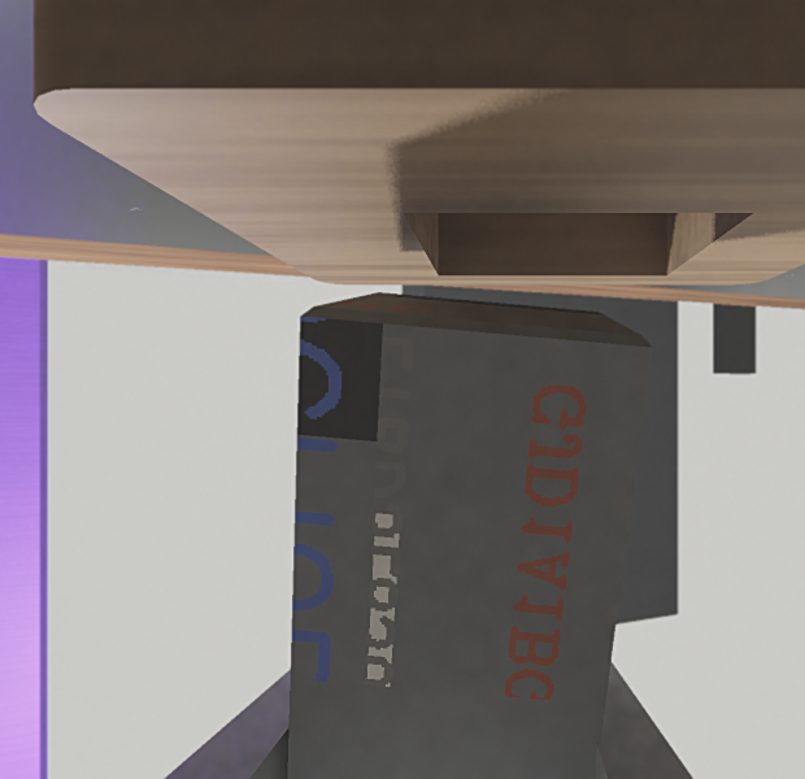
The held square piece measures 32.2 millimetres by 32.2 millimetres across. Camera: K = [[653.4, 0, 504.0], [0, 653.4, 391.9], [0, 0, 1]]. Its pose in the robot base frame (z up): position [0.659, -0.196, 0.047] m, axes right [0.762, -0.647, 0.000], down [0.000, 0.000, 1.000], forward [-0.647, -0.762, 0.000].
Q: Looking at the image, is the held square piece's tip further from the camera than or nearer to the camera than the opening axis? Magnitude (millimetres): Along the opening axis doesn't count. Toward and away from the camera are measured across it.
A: Nearer, 11.4 mm

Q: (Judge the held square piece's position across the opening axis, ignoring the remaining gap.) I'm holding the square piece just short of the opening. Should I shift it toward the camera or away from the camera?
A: I should shift it away from the camera.

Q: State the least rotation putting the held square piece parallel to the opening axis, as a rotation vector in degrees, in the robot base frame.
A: [-5, 11, 0]

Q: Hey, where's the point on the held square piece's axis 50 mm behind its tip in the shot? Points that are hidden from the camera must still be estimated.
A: (452, 695)

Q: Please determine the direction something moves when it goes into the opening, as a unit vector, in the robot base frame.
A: [0.00, 0.00, -1.00]

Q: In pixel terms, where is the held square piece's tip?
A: (484, 309)

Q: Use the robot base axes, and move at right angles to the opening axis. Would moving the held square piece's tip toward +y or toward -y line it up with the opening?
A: -y

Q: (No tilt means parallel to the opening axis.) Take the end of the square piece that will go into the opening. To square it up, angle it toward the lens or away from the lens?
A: Away from the lens

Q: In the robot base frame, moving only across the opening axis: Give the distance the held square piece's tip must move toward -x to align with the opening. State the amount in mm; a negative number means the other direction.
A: -0.5

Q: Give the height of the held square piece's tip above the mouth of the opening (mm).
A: 9.1 mm

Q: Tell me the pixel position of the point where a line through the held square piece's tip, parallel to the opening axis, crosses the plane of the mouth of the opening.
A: (484, 229)

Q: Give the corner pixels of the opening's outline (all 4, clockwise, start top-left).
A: (402, 212), (754, 212), (666, 275), (438, 275)

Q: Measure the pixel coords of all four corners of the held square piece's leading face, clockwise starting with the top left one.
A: (313, 306), (378, 292), (598, 311), (642, 335)

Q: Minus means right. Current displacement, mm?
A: 9.6 mm

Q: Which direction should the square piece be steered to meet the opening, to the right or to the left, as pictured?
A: It should be steered to the right.

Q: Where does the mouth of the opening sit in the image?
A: (562, 250)

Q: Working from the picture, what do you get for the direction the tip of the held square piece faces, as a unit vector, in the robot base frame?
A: [0.19, 0.09, -0.98]

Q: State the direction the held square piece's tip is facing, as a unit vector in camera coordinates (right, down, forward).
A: [0.09, -0.98, -0.19]
